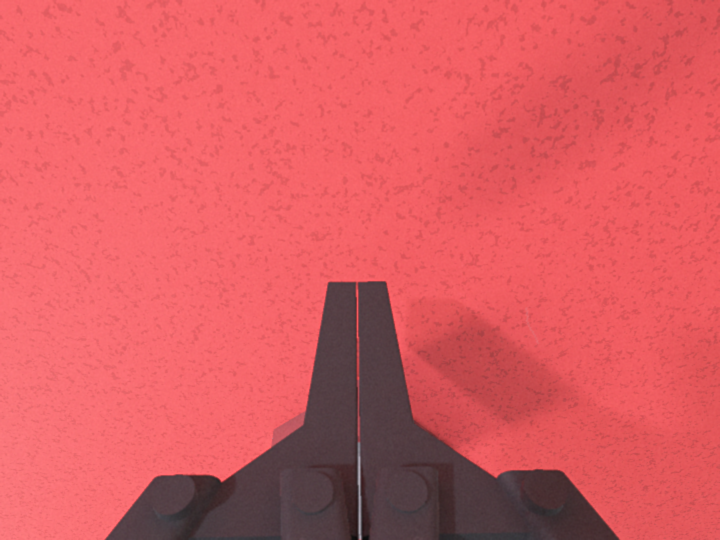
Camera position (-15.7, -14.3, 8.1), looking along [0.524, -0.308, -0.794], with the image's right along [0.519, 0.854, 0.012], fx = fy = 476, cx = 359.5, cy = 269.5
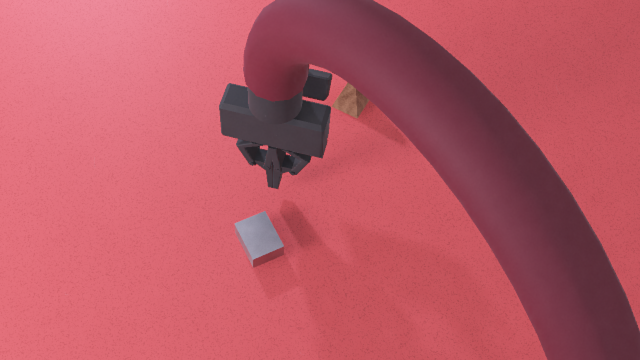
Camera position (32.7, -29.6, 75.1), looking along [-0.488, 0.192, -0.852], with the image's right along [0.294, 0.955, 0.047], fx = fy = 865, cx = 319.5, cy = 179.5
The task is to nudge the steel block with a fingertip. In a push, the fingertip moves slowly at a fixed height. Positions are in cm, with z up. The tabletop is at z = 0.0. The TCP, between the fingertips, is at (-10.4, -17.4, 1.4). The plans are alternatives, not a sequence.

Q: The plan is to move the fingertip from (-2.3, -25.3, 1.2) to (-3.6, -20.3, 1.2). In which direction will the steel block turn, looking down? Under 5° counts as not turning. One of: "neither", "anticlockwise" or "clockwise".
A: anticlockwise

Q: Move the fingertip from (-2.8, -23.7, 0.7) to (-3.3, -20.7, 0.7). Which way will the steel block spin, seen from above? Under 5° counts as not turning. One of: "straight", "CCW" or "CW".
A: CCW

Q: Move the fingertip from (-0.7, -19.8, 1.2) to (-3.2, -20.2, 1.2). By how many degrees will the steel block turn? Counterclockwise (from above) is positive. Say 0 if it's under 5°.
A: 0
